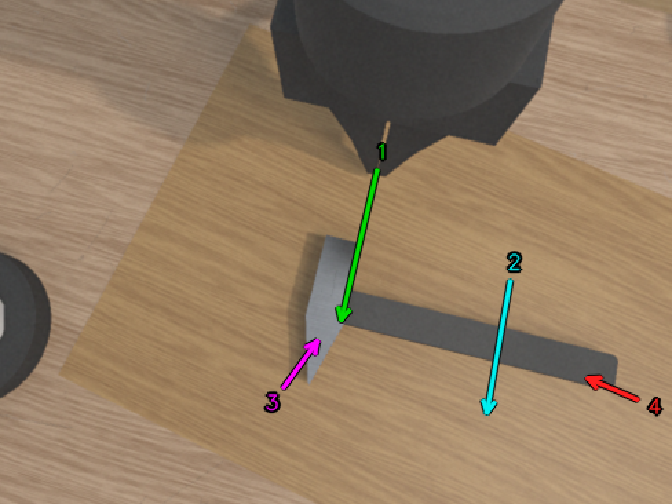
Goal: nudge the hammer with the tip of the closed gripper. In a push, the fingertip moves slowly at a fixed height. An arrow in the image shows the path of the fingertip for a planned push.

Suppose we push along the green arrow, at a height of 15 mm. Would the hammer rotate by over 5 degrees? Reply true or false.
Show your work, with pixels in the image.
The push goes from (377, 170) to (341, 320).
In the image, it goes mostly down.
The center of mass is at (346, 302).
The push's line passes through the center of mass.
Pushing down, through the center of mass, slides it with almost no turn.
Answer: false
